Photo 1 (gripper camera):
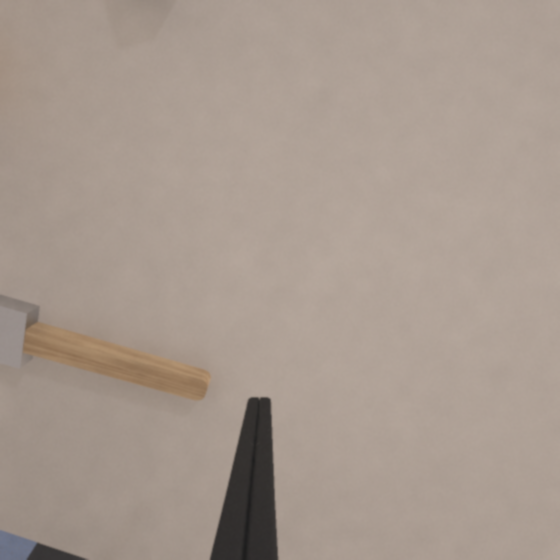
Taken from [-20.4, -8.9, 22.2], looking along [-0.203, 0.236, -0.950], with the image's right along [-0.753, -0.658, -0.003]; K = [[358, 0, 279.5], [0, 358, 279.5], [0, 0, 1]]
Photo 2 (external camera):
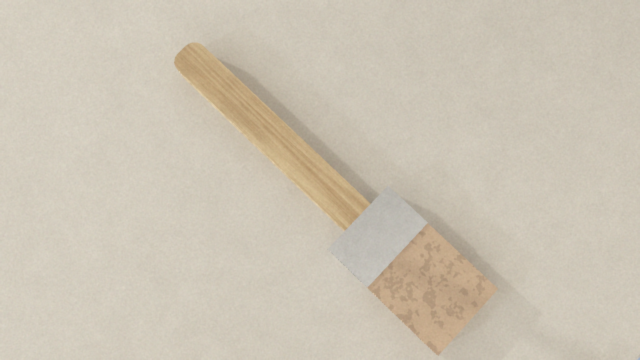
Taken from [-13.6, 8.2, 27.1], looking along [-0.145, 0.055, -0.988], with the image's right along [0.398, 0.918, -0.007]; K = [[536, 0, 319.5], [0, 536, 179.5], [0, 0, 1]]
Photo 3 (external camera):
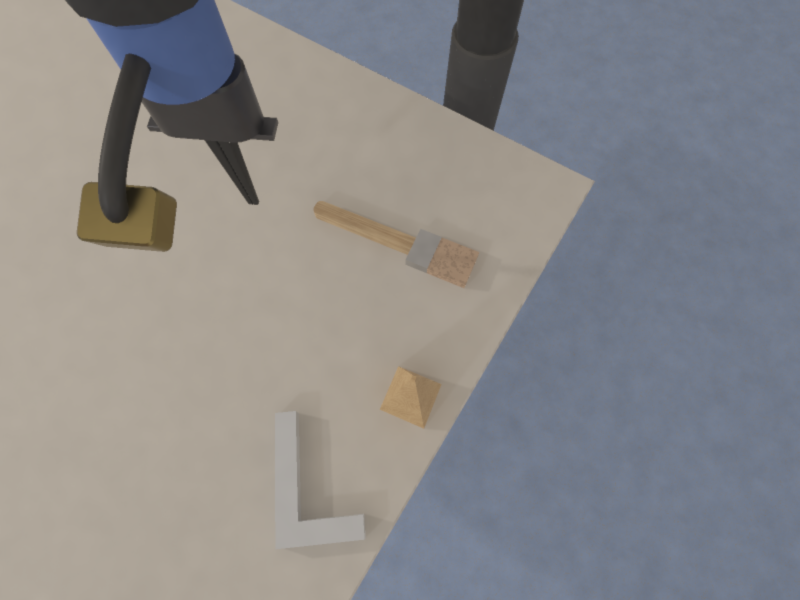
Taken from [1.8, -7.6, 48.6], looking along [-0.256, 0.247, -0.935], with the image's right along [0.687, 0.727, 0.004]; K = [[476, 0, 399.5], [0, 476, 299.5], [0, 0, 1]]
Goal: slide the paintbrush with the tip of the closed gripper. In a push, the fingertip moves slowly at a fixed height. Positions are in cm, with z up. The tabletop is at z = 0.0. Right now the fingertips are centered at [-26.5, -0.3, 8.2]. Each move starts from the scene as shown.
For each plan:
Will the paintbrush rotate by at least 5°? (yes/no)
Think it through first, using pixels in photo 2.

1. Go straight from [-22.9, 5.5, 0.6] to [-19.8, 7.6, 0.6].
Center of mass: [347, 208]
Path: [203, 116] to [263, 154]
The line of the push goes through the center of mass.
That leaves almost no lever to turn it.
Answer: no

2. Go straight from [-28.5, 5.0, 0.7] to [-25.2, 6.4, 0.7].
Center of mass: [347, 208]
Path: [155, 24] to [202, 68]
Looking along the push, its line passes 0.1 cm left of the center of mass.
That leaves almost no lever to turn it.
Answer: no
